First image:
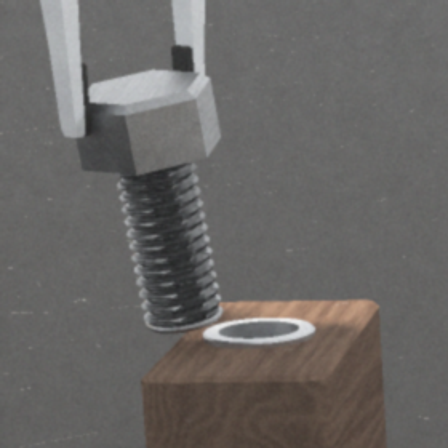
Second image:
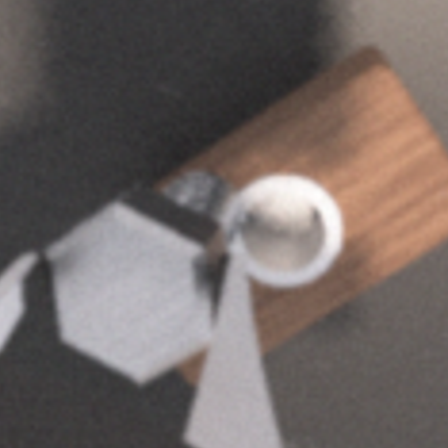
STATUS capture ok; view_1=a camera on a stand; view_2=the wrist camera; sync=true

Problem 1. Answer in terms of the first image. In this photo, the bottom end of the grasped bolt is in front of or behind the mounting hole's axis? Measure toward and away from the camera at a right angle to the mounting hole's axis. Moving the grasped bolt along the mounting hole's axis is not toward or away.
In front
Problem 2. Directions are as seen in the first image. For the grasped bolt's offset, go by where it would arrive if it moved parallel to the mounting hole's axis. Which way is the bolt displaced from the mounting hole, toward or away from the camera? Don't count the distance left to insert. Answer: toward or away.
toward
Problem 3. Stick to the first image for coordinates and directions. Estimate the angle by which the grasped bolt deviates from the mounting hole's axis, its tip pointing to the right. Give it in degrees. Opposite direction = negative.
6
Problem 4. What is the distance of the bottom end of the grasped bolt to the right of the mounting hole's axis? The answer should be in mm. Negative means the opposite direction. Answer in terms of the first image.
-15
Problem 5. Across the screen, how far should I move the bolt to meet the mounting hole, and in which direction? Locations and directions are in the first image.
15 mm to the right
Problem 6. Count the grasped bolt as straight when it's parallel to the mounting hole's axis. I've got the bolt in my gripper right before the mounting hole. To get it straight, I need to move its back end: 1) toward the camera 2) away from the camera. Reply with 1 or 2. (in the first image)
2
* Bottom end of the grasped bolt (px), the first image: (184, 320)
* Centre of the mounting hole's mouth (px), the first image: (258, 329)
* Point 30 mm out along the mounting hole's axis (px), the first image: (249, 185)
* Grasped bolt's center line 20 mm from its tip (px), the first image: (166, 227)
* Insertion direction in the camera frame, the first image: [0.02, 0.97, 0.25]
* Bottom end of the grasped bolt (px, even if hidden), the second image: (204, 210)
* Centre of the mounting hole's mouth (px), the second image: (284, 232)
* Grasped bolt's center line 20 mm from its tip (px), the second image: (176, 241)
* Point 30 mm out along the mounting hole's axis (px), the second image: (281, 284)
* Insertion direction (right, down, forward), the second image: [0.00, -0.32, 0.95]
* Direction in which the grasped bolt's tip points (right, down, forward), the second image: [0.15, -0.31, 0.94]
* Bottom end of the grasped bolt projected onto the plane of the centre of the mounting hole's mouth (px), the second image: (206, 204)
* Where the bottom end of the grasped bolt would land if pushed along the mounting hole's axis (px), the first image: (186, 340)
